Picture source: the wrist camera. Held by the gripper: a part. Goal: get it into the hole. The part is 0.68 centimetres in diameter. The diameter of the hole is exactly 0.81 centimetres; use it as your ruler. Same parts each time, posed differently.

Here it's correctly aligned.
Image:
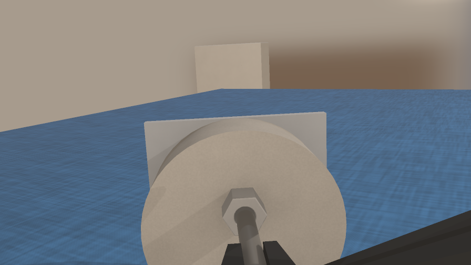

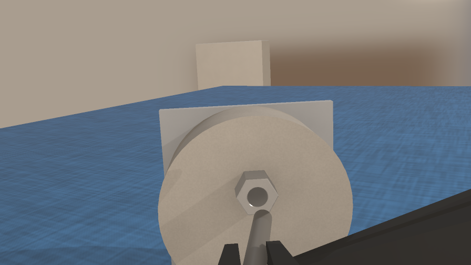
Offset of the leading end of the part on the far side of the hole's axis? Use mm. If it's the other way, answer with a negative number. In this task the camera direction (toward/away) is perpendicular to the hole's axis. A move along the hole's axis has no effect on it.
3.9
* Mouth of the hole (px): (257, 197)
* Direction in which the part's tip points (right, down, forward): [0.13, -0.20, 0.97]

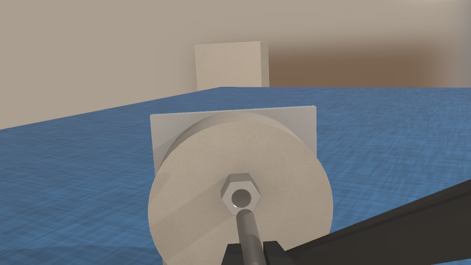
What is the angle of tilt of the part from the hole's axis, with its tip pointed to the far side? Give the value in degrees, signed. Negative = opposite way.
-1
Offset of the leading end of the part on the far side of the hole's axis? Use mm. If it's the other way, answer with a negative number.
-0.1
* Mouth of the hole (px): (241, 198)
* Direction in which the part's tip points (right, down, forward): [-0.06, -0.20, 0.98]

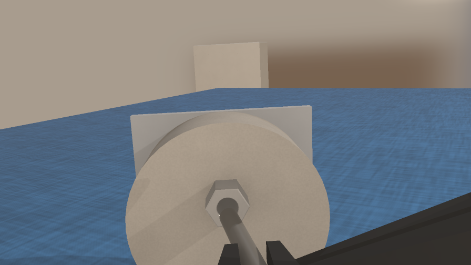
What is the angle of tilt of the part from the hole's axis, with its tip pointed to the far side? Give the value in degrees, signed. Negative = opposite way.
-3
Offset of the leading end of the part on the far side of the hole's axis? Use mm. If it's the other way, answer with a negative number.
1.7
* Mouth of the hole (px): (227, 208)
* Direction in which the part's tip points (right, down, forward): [-0.23, -0.23, 0.95]

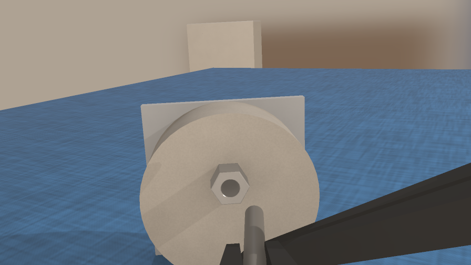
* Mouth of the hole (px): (230, 188)
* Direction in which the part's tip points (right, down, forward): [0.04, -0.25, 0.97]

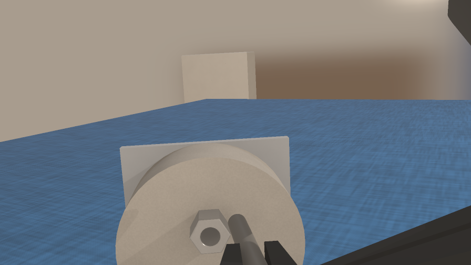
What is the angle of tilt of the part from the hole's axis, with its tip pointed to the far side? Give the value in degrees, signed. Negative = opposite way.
2
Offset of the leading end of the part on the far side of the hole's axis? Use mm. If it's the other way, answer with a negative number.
-10.9
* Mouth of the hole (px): (210, 237)
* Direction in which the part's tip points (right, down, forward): [-0.14, -0.14, 0.98]
